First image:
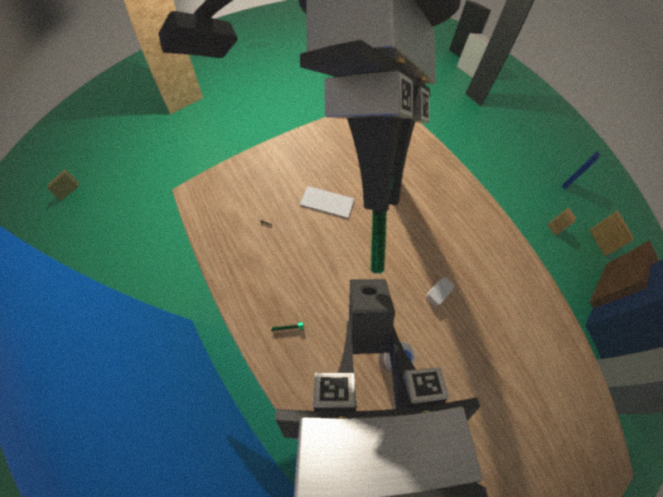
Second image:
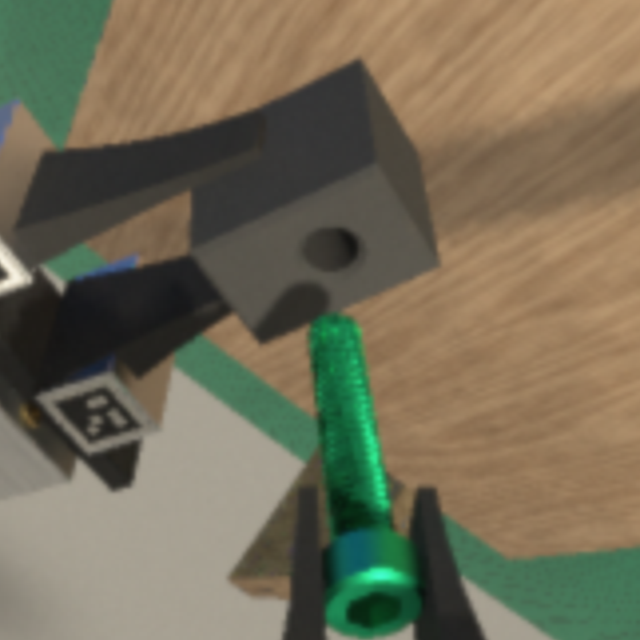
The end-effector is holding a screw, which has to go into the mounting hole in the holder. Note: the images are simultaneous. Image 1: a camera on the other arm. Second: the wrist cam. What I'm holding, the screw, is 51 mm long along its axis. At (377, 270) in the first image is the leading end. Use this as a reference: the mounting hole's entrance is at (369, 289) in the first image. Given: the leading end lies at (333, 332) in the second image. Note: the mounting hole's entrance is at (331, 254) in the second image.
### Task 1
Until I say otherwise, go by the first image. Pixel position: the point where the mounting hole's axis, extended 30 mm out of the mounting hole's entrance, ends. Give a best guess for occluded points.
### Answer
(372, 240)
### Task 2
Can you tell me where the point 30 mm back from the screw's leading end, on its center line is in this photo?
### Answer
(379, 215)
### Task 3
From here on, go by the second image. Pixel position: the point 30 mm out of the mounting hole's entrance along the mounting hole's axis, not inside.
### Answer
(342, 394)
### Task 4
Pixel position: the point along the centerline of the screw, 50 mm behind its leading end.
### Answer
(373, 605)
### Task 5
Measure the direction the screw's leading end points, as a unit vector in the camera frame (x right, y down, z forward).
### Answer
[-0.02, -0.47, 0.88]
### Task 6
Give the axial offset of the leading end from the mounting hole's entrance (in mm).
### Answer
13.6 mm
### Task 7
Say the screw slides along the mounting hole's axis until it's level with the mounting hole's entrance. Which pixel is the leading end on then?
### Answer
(328, 273)
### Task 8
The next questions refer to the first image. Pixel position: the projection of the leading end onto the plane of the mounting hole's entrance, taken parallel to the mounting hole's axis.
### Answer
(375, 291)
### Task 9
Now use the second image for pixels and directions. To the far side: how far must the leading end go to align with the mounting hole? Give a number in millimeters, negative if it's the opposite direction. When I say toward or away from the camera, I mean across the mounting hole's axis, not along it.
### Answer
-3.6
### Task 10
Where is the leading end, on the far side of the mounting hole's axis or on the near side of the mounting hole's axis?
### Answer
far side
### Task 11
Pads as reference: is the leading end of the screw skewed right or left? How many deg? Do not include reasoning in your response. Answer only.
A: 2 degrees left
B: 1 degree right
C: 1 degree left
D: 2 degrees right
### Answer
A
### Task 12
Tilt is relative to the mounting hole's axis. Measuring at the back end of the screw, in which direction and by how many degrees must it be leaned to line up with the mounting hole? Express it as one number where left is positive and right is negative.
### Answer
+3°
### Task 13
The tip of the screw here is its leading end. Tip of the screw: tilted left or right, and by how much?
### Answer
Left by 3°
